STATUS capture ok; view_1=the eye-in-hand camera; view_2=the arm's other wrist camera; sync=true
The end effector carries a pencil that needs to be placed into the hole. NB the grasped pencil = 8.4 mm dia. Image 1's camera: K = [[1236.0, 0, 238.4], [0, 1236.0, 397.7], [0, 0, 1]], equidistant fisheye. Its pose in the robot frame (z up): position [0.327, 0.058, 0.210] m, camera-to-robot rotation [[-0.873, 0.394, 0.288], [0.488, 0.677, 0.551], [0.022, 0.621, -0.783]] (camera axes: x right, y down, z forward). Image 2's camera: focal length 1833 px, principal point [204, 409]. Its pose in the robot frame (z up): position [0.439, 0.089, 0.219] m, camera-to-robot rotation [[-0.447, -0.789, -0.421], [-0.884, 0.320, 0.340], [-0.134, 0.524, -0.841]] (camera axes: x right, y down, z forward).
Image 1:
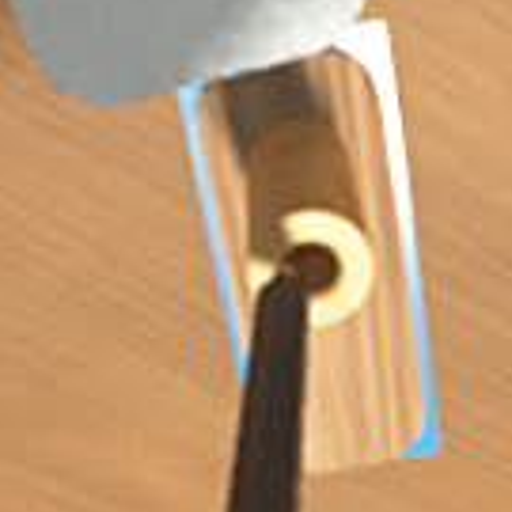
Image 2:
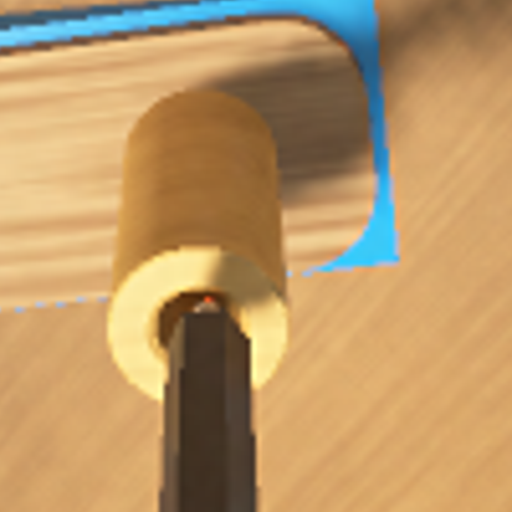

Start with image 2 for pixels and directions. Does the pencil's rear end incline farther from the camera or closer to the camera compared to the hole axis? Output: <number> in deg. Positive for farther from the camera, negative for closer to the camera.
-4
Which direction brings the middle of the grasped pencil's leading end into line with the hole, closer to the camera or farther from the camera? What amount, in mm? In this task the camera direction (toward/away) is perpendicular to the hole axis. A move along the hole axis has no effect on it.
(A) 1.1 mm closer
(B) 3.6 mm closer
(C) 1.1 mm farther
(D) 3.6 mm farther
D
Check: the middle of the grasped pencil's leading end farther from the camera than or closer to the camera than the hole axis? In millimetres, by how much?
closer, 3.6 mm
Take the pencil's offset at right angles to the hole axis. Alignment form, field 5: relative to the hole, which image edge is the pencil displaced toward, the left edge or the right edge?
Right edge
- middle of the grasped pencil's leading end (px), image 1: [287, 266]
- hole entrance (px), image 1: [311, 270]
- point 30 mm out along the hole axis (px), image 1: [322, 367]
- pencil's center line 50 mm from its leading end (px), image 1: [269, 447]
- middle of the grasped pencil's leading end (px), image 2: [208, 302]
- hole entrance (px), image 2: [198, 331]
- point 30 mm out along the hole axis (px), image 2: [197, 488]
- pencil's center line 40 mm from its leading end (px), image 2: [208, 489]
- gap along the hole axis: 0.2 mm
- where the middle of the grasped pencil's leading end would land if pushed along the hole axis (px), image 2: [208, 301]
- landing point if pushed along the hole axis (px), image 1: [286, 265]
